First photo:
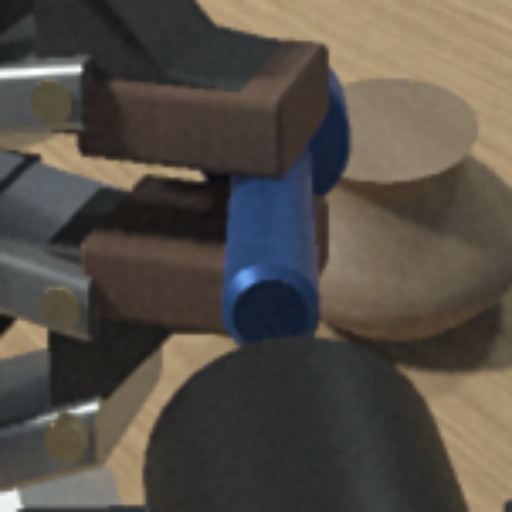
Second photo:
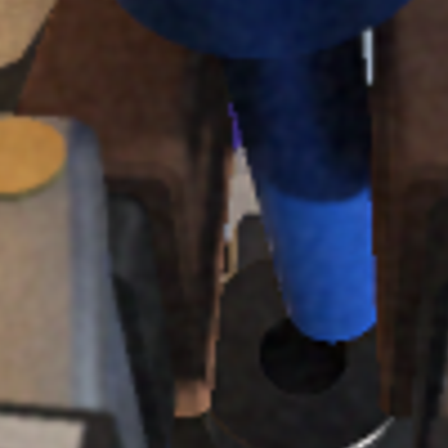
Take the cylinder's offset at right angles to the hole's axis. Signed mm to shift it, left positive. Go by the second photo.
1.9 mm

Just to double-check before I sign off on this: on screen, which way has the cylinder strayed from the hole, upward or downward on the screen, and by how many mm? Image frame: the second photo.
Upward, 0.7 mm

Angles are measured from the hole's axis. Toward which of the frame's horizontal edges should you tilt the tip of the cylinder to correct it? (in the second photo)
Toward the top edge

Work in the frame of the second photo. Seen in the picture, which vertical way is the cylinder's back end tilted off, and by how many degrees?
Up, 7°

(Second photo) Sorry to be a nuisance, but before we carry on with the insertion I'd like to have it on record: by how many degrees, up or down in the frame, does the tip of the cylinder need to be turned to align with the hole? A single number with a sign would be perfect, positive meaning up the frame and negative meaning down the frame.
+7°

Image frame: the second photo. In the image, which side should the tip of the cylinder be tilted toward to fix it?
Left

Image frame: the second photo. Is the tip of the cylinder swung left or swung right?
It's swung right.
